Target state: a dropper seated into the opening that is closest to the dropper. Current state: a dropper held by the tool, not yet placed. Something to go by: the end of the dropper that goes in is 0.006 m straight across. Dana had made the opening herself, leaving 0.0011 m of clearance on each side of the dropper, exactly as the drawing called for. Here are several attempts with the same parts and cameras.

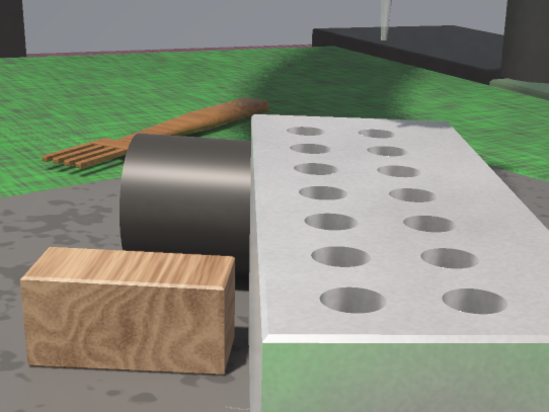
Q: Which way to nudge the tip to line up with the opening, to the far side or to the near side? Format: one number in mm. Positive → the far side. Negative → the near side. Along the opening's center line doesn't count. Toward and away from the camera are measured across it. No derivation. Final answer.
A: -1.3
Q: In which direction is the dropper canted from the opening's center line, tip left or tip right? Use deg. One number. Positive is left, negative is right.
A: -1
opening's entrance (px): (377, 133)
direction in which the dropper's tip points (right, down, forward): [-0.05, 0.91, 0.41]

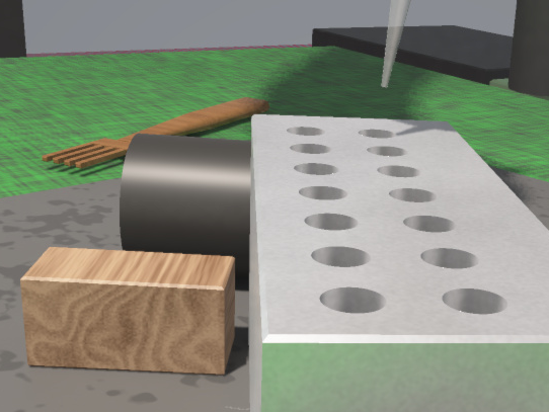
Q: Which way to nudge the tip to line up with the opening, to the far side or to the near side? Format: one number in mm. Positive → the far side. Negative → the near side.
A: 4.8
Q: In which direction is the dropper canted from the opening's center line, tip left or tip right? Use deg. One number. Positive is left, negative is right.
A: 7
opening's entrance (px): (377, 133)
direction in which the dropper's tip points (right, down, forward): [-0.19, 0.96, 0.22]

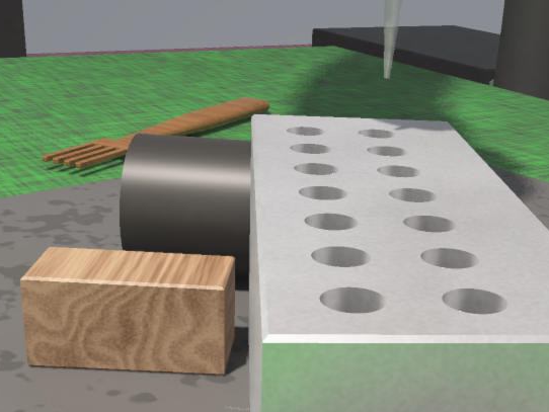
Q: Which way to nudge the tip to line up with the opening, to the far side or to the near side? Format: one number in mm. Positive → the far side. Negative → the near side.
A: -1.0
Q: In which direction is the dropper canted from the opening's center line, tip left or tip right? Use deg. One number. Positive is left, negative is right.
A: 1
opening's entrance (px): (377, 133)
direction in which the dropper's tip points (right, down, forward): [-0.09, 0.92, 0.38]

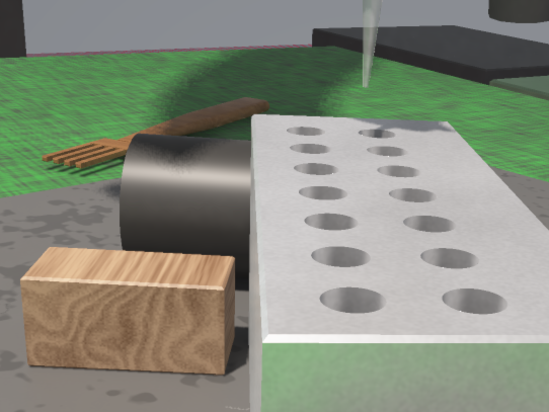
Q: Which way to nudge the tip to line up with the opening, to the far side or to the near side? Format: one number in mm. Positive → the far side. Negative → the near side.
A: 0.9
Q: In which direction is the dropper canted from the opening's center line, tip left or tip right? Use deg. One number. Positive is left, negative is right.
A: 1
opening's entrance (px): (377, 133)
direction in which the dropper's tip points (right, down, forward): [-0.09, 0.93, 0.36]
